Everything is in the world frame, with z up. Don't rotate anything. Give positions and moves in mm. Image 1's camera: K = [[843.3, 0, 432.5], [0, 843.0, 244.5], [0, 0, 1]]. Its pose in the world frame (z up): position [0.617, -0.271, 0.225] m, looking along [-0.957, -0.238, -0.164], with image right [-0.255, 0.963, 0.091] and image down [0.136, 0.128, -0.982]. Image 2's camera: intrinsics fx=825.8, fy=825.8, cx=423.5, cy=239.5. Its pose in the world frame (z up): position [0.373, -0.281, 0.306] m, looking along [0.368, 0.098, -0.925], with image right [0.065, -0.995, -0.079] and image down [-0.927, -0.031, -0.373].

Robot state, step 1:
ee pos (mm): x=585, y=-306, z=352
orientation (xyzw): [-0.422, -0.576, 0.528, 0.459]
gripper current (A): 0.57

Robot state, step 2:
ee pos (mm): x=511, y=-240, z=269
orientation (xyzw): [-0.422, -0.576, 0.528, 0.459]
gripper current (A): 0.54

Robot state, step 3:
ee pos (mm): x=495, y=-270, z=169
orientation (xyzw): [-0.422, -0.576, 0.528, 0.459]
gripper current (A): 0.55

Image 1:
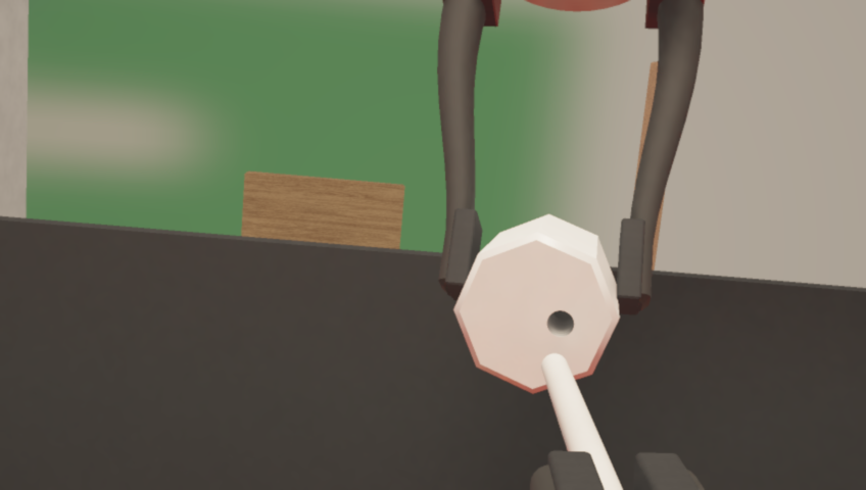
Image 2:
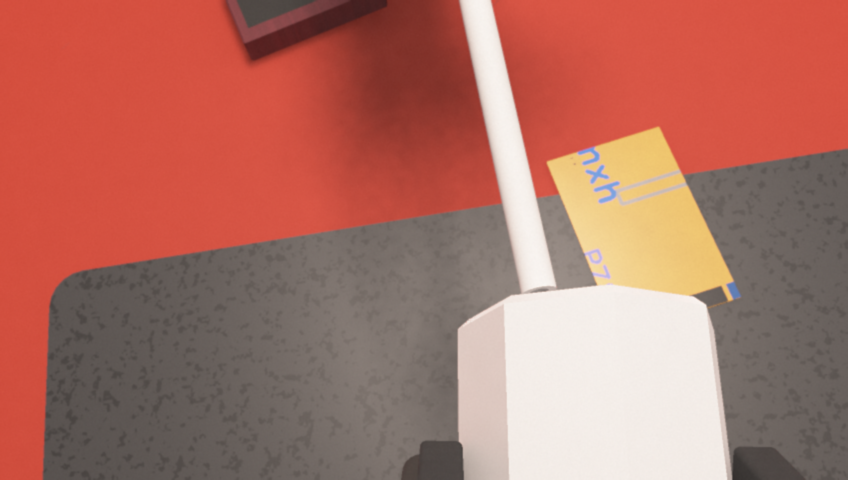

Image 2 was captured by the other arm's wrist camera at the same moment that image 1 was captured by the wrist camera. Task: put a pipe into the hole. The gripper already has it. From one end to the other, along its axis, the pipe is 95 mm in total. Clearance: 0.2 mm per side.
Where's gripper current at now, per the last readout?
0.55 A
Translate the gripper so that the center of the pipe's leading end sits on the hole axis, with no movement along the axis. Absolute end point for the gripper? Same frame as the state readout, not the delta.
x=495, y=-270, z=178
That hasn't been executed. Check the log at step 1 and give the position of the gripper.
x=585, y=-306, z=352
